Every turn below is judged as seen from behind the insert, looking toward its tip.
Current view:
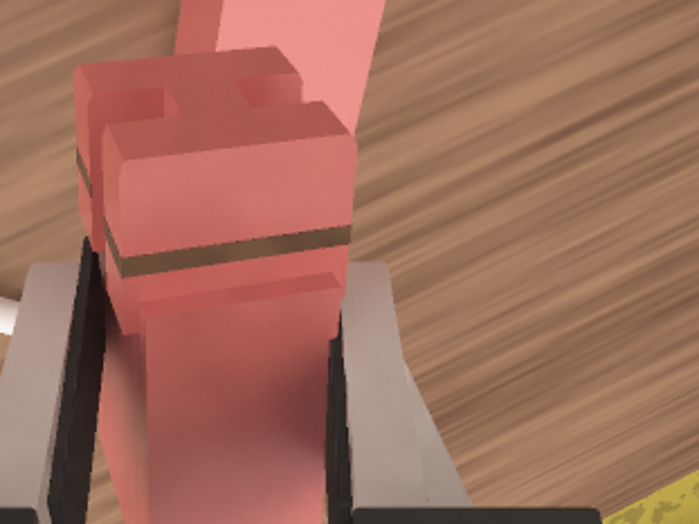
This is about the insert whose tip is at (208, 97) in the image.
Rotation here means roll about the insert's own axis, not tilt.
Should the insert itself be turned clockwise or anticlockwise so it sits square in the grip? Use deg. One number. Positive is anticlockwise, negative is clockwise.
+18

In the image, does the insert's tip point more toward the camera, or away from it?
Toward

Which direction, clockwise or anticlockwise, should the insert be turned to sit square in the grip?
Anticlockwise
